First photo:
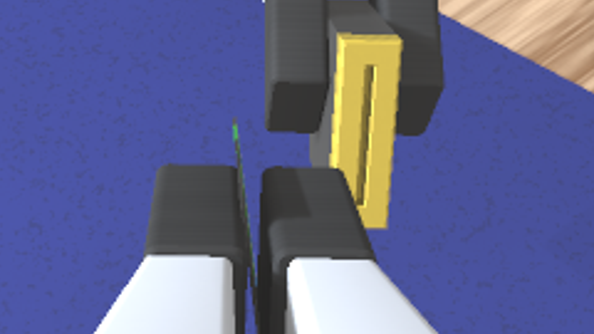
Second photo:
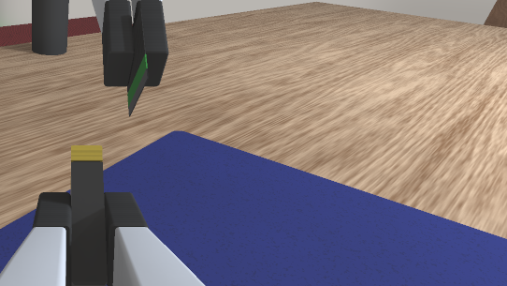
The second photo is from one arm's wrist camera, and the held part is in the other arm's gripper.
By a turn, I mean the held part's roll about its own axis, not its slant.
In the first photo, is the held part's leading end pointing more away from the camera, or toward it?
Away

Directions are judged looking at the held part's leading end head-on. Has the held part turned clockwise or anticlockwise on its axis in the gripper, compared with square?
Clockwise

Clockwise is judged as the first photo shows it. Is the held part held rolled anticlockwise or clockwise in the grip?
Anticlockwise
